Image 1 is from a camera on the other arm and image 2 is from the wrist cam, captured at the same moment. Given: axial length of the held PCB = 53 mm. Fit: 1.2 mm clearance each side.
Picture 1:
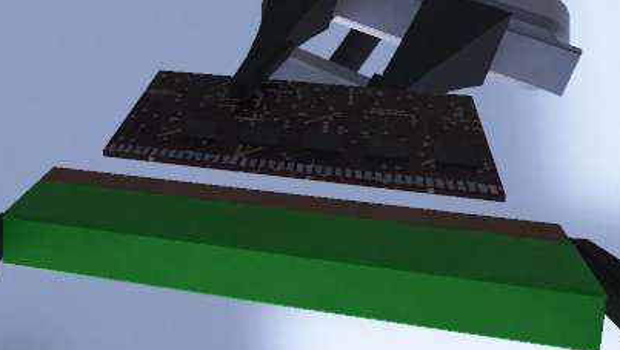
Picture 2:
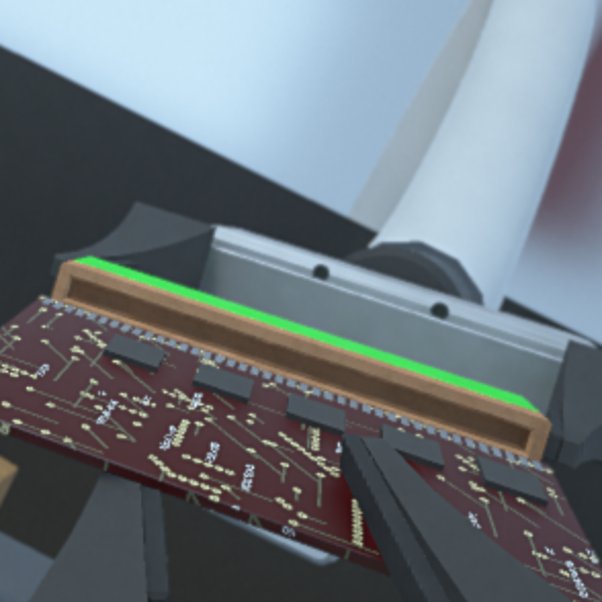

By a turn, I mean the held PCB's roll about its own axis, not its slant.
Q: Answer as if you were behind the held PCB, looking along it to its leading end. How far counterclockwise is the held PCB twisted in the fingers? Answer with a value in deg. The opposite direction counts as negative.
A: -14
